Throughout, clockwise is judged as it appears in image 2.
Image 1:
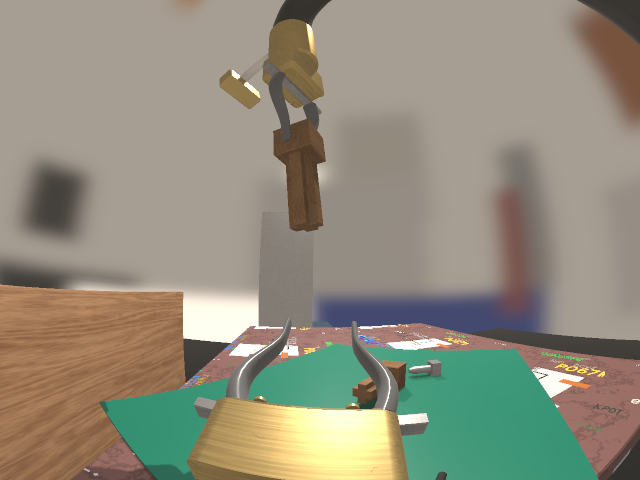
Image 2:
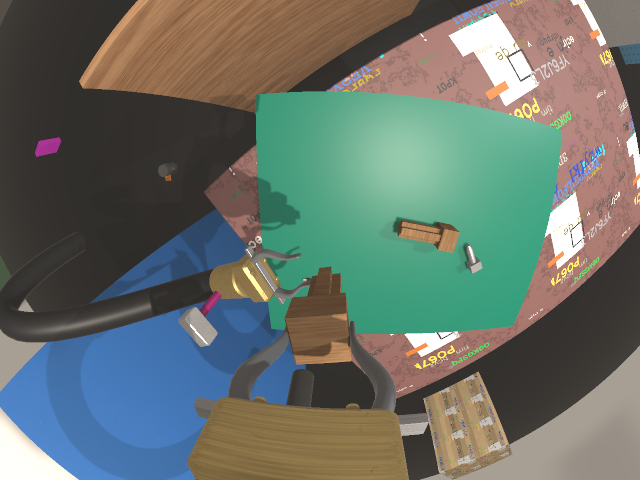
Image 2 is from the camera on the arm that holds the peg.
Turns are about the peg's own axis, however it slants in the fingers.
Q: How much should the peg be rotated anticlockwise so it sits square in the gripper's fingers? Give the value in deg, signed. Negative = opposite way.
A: -8
